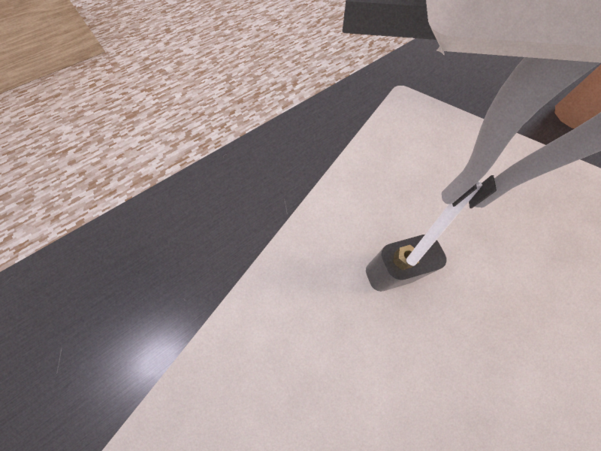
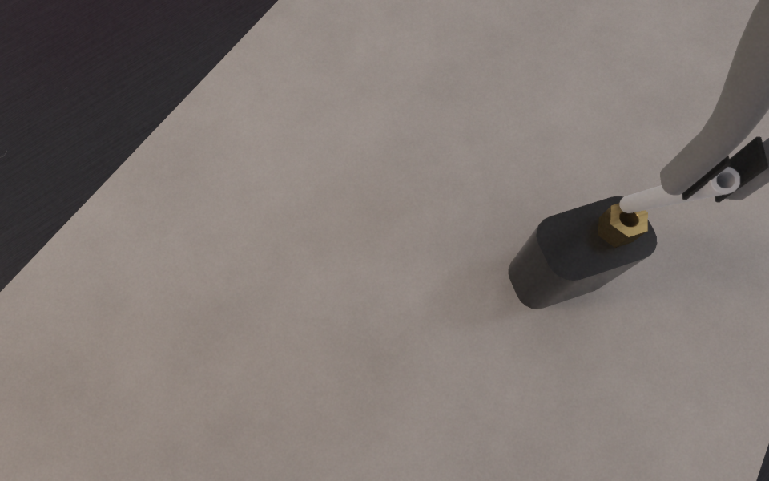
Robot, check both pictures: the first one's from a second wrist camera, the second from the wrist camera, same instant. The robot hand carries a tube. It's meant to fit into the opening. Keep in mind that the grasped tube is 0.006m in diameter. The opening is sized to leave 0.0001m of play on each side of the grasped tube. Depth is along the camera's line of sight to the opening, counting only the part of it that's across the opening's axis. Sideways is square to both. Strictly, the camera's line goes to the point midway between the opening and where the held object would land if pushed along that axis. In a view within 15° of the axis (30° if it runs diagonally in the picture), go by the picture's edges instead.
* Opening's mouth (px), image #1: (409, 255)
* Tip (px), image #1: (411, 261)
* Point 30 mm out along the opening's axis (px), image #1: (432, 237)
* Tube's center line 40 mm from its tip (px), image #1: (449, 214)
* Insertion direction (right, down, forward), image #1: [0.01, 0.41, 0.91]
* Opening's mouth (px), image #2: (629, 218)
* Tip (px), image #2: (628, 204)
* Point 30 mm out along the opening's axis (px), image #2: (678, 175)
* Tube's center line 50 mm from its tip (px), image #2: (702, 185)
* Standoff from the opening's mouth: 2 mm
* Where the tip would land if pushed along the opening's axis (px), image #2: (626, 206)
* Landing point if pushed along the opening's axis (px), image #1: (410, 262)
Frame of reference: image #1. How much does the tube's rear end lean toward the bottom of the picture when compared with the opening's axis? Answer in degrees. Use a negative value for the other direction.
-19
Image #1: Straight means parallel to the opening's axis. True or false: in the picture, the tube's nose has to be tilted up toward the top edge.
True
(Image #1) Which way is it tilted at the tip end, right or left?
left
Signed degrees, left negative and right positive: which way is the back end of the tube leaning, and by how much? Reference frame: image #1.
+9°
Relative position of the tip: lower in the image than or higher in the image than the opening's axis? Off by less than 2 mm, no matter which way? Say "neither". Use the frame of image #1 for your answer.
Lower
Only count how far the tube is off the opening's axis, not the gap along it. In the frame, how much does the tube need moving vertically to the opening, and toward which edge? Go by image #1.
4 mm, toward the top edge
